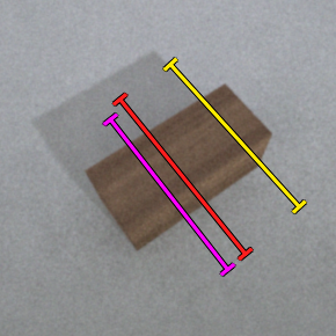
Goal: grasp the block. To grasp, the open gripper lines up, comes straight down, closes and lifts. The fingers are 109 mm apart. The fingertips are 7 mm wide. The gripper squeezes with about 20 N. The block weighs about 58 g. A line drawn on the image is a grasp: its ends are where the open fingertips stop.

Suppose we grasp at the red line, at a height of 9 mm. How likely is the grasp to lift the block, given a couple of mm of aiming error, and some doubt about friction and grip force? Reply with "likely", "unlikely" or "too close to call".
likely
